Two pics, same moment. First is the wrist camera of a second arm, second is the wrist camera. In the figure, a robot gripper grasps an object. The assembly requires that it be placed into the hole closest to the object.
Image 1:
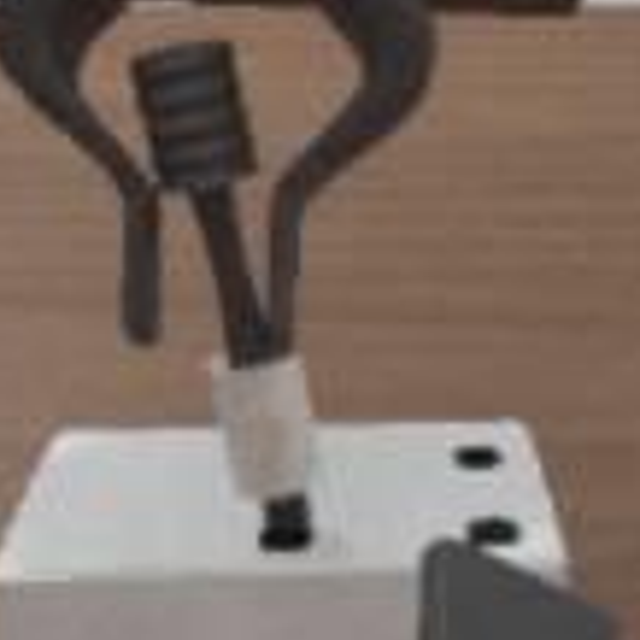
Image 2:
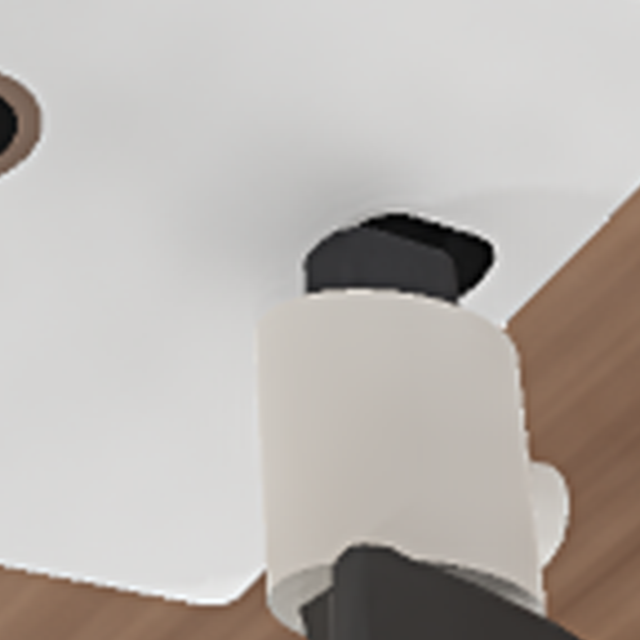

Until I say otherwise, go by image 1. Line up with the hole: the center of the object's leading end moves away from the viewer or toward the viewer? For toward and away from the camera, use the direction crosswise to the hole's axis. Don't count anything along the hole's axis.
toward
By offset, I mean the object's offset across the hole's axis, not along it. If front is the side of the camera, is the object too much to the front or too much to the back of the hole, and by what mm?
Too much to the back, 3 mm.
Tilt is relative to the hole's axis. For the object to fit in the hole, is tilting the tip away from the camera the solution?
Yes
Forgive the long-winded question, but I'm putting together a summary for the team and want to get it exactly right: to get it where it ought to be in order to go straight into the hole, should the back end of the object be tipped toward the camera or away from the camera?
Toward
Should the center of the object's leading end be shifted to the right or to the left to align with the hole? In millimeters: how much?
left, 1 mm
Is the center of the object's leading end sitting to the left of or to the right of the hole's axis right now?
right
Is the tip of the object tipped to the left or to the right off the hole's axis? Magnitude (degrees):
right, 10 degrees
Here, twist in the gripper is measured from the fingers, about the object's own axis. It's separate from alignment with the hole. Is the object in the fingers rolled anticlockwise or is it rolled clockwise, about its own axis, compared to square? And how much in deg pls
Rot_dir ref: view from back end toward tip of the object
0 degrees
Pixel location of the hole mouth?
(285, 537)
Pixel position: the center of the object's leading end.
(289, 520)
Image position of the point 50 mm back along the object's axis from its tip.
(206, 167)
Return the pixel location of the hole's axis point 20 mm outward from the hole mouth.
(279, 398)
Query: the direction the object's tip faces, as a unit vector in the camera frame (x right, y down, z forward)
[0.20, 0.93, 0.32]
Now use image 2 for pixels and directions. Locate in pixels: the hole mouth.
(411, 262)
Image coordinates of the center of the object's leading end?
(379, 261)
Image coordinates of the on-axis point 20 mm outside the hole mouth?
(479, 517)
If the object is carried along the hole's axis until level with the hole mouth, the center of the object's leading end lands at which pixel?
(375, 245)
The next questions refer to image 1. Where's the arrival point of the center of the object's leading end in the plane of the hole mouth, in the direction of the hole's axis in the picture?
(289, 529)
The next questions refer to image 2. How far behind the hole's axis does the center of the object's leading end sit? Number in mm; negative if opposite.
-3
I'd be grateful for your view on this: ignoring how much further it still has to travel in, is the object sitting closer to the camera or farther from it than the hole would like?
closer
